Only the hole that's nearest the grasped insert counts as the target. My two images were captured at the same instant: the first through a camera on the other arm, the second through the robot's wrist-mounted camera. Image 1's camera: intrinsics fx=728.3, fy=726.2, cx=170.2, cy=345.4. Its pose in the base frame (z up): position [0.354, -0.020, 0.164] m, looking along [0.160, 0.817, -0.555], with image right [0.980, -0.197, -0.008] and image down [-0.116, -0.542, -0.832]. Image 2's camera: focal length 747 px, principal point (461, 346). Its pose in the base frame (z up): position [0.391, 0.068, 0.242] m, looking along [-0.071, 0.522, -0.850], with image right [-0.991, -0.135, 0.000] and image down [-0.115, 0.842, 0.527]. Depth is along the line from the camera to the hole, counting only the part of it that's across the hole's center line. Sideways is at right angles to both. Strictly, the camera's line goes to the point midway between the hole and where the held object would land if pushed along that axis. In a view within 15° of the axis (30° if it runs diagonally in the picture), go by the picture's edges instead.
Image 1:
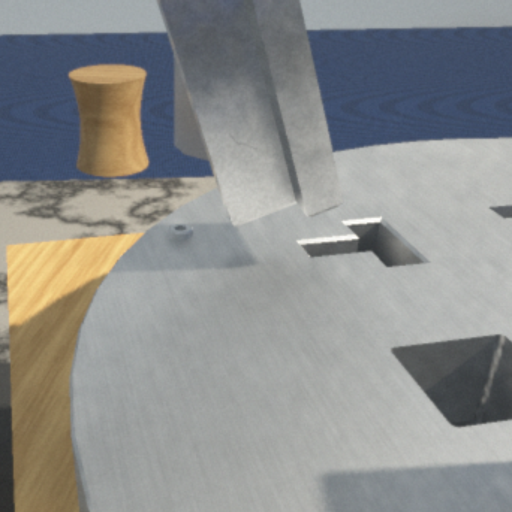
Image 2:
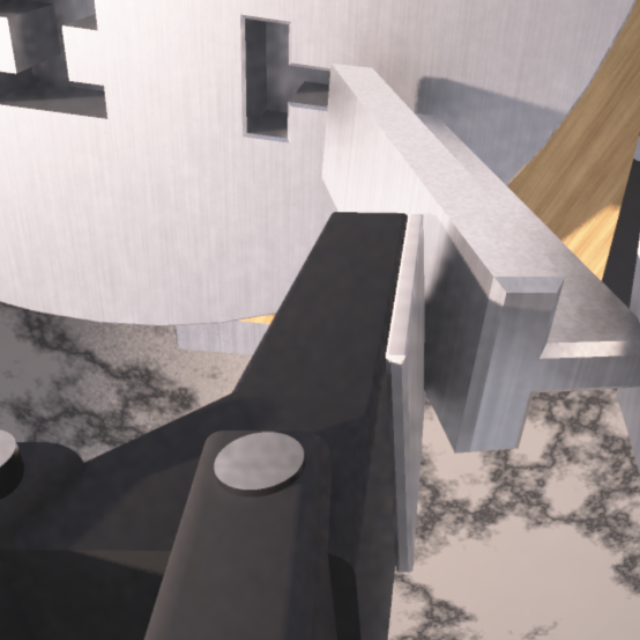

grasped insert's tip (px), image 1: (278, 205)
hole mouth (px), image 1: (354, 243)
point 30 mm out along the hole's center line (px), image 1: (376, 90)
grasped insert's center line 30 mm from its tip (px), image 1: (236, 54)
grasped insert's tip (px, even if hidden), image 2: (380, 125)
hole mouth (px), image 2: (301, 86)
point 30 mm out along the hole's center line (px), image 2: (264, 132)
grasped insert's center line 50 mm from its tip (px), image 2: (472, 245)
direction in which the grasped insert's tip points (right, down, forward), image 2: [-0.32, -0.53, 0.78]
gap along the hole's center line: 9 mm
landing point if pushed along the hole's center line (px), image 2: (384, 112)
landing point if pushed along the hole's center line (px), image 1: (275, 245)
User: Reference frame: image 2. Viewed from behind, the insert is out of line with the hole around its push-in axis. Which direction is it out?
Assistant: Clockwise
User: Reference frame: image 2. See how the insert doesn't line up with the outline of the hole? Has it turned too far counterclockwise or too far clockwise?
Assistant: clockwise
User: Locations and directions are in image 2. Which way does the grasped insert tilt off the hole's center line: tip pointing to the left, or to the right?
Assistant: left
